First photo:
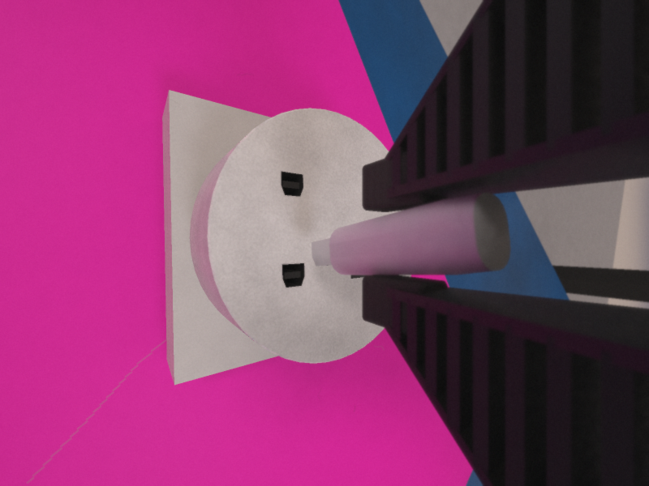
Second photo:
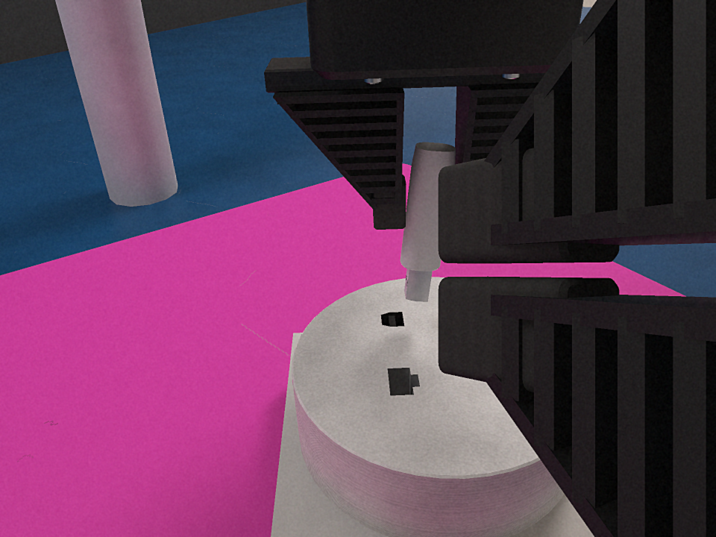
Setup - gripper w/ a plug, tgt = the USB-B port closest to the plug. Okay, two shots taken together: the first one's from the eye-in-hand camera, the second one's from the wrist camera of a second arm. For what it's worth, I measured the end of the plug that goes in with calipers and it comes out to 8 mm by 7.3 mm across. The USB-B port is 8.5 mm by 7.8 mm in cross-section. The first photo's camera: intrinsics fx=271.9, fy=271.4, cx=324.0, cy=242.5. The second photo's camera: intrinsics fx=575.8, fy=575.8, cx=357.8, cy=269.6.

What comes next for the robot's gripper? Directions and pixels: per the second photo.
Tilt the plug's rear end 5.4° left and 5.0° towards the camera, pivoting on its tip. Shift the plug 7.9 mm left and 2.9 mm away from the camera. Then guide it straight in.
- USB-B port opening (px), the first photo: x=293, y=275
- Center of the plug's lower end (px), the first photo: x=322, y=253
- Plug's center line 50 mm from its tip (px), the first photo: x=485, y=232
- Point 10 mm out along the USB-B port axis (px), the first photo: x=309, y=278
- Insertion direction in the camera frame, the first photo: [-0.58, 0.00, 0.82]
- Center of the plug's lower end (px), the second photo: x=415, y=295
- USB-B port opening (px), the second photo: x=392, y=319
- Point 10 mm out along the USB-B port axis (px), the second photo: x=392, y=296
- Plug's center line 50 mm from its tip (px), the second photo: x=435, y=150
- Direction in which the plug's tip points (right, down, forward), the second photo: [-0.07, 0.89, 0.46]
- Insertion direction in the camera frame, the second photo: [0.03, 0.85, 0.53]
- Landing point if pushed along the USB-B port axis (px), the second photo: x=414, y=324
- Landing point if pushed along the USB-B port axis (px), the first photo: x=302, y=252
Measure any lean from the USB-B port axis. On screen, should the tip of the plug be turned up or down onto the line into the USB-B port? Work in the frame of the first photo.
up
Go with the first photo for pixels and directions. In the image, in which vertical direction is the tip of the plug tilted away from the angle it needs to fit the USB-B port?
Down
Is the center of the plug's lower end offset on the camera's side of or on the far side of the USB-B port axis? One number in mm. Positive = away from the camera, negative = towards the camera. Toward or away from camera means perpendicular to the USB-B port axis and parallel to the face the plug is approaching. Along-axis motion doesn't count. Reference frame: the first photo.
+2.3
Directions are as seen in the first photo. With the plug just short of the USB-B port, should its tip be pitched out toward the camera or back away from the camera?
Out toward the camera
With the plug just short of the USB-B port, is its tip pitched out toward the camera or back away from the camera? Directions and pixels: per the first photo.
Back away from the camera
